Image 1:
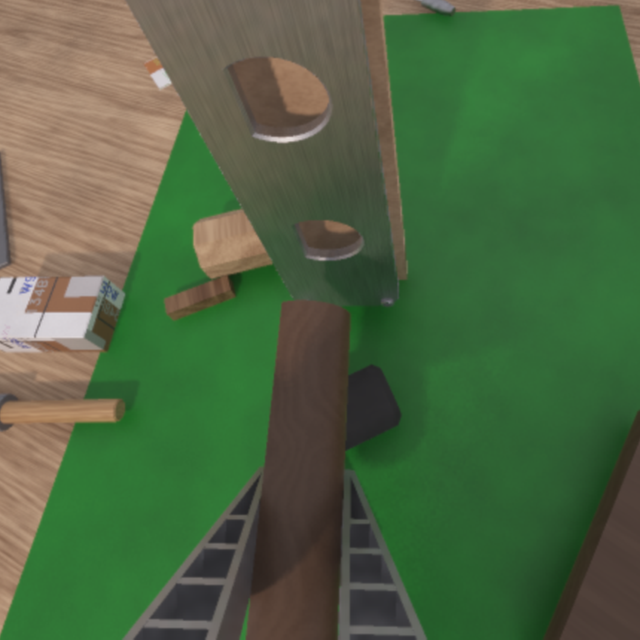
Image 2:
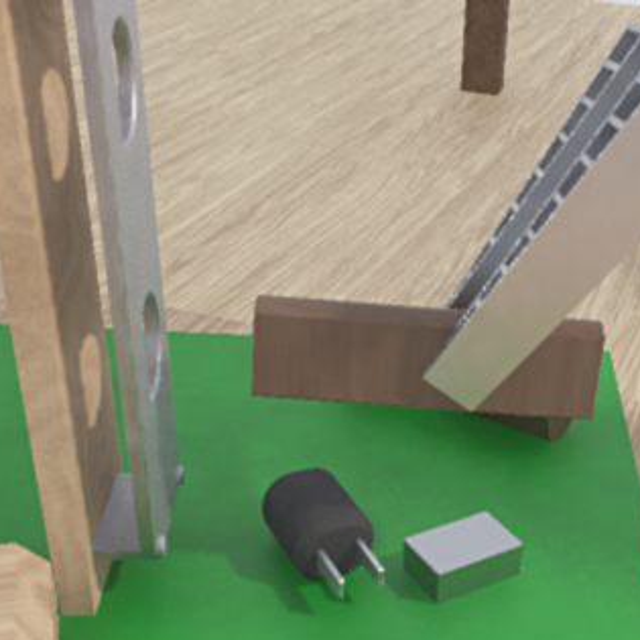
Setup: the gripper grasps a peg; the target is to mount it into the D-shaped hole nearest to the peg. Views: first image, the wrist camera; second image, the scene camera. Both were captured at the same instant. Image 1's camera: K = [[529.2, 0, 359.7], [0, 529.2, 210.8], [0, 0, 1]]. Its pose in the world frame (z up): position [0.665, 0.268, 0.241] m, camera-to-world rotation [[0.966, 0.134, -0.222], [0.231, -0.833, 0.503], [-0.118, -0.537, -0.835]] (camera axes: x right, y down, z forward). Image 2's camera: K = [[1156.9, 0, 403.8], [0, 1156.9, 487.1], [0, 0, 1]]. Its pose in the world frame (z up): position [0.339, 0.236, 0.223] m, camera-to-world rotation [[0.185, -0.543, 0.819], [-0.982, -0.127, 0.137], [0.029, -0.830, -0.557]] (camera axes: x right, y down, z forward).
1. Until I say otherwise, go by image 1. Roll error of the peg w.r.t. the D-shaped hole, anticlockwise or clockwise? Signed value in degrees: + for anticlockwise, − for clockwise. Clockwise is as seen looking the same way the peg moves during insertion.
-9

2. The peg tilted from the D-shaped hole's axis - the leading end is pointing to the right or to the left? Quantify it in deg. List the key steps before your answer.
Leading end at (308,314)
50 mm back along its center line: (295,482)
If it were straight, that would be at (294,481)
The difference has a component of 0.7 px to the right
At about 3.52 px/mm, that's 0.7 / 3.52 = 0.2 mm
Its back end leans asin(0.2 / 50) = 0° that way
Answer: 0°

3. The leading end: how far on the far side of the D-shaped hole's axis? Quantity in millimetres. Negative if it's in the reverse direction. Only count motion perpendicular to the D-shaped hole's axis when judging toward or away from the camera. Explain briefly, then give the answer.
Image 1: leading end at (308,314), D-shaped hole at (322,241)
Image 2: leading end at (255,345), D-shaped hole at (151,346)
Let g be the gap along the axis, d the offset away from image 1's camera, and s the offset to the right in image 1
s ≈ -2.8 mm
In image 1 it looks 24.5 mm out along the axis: 0.87 g + 0.49 d = 24.5
In image 2 it looks -0.8 mm across the axis (down is positive): 0.97 d - 0.25 s = -0.8
Solving: g = 29.0 mm, d = -1.5 mm
Answer: -1.5
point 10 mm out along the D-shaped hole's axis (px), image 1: (321,266)
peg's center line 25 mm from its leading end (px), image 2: (345,351)
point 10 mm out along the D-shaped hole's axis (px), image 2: (187,347)
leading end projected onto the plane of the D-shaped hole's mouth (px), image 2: (149,343)
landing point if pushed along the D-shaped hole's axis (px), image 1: (315,238)

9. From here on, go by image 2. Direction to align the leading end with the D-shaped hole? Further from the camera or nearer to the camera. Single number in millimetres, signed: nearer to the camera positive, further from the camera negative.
-3.1
